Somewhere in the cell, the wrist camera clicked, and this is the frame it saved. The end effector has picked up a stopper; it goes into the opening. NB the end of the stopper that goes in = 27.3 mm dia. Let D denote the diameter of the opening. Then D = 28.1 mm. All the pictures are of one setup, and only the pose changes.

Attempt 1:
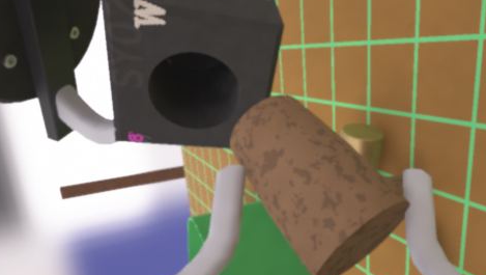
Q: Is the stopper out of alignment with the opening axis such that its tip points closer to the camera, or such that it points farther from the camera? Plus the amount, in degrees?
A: Closer, 12°

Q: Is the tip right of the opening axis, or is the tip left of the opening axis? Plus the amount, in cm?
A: Right, 2.0 cm

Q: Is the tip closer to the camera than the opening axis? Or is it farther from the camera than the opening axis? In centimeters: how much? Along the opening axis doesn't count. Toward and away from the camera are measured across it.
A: Closer, 0.4 cm

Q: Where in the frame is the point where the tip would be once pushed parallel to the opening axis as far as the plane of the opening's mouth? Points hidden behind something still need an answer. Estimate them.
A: (256, 79)

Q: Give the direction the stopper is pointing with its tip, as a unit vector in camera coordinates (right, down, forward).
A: [-0.61, -0.70, 0.37]

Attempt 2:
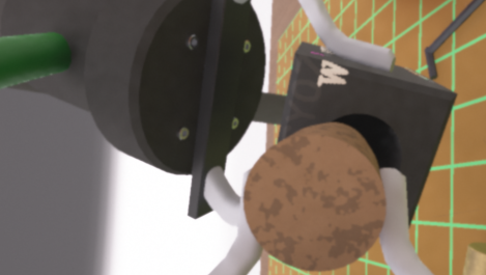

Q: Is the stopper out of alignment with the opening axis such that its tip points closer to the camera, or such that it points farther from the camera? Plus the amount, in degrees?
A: Farther, 8°

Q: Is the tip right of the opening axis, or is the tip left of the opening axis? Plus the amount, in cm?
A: Left, 0.7 cm

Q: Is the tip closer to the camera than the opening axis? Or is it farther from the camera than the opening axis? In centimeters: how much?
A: Closer, 0.2 cm

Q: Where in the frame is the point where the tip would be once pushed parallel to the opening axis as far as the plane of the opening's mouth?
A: (332, 158)

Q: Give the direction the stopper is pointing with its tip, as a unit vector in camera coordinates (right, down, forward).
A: [0.10, -0.27, 0.96]

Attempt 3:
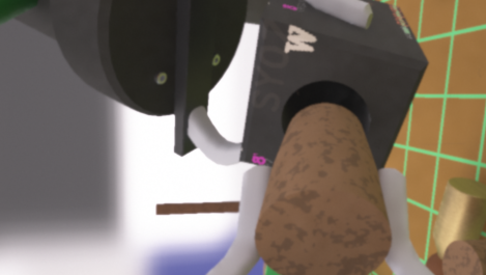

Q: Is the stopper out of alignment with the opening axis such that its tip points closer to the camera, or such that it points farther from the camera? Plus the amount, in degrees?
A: 0°

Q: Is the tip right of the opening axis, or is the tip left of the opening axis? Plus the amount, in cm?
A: 0.0 cm

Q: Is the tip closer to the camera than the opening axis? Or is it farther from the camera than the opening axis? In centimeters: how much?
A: 0.0 cm

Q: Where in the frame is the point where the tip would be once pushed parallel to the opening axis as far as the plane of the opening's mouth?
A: (325, 122)

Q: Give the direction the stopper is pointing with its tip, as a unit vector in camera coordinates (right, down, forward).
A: [0.00, -0.61, 0.79]

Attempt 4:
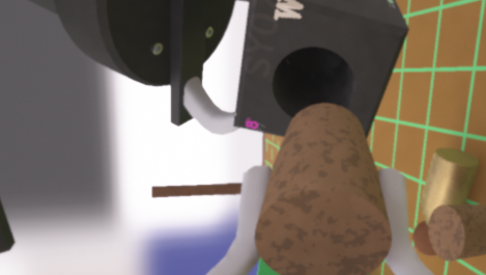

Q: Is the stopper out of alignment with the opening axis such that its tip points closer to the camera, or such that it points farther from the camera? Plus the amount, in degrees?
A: Farther, 2°

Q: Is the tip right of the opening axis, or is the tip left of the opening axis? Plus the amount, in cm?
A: Right, 0.4 cm

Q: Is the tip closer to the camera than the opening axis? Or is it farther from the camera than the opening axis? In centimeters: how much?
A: Farther, 0.4 cm

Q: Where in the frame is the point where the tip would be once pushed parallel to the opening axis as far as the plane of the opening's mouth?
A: (325, 98)

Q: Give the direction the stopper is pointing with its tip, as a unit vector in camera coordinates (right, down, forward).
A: [0.00, -0.61, 0.79]
